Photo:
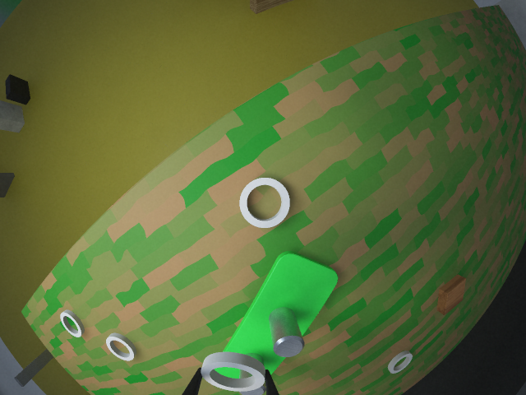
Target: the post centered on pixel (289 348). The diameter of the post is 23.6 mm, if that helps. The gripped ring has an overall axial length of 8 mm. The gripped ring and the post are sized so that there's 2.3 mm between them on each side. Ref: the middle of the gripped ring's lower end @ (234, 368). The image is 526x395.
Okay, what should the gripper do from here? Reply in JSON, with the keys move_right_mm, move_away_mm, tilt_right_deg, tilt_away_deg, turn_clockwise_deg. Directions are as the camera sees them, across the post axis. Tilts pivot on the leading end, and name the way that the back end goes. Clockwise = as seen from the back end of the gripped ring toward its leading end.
{"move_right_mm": 38.5, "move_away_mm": 7.4, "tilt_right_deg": 6, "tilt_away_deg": -9, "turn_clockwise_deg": 0}
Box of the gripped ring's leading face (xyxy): [203, 351, 265, 382]
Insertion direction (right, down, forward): [0.00, -0.08, 1.00]
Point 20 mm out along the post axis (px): (294, 367)
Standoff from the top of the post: 22 mm
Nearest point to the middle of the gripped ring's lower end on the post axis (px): (294, 369)
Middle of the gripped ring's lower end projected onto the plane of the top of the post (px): (235, 346)
